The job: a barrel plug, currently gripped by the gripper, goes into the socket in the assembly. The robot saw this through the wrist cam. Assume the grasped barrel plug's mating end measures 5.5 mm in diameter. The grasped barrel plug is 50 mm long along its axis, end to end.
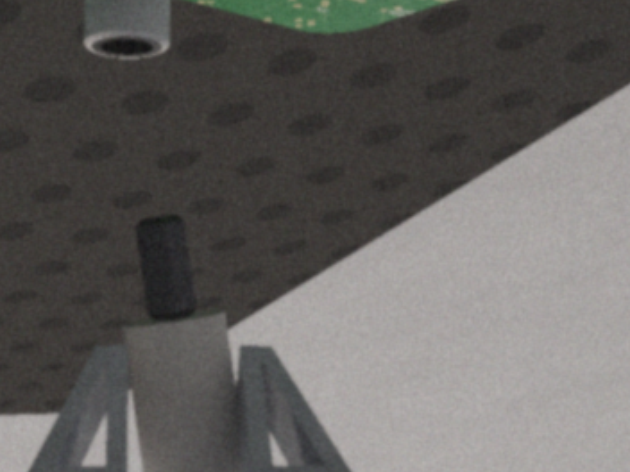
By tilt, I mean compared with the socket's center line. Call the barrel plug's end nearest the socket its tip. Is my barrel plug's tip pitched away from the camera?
No.
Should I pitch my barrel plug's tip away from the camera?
Yes.
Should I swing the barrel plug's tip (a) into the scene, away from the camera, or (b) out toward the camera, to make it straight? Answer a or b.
a
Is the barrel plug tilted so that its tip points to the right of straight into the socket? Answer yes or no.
no
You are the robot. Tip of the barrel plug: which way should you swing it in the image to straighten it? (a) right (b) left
a
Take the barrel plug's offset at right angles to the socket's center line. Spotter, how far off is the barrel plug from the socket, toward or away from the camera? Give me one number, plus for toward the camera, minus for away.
+3 mm
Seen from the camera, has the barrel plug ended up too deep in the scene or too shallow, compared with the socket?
Too shallow
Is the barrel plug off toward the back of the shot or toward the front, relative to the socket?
Toward the front
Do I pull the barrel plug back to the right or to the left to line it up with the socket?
left
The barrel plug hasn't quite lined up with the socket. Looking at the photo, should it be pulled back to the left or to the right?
It should be pulled back to the left.
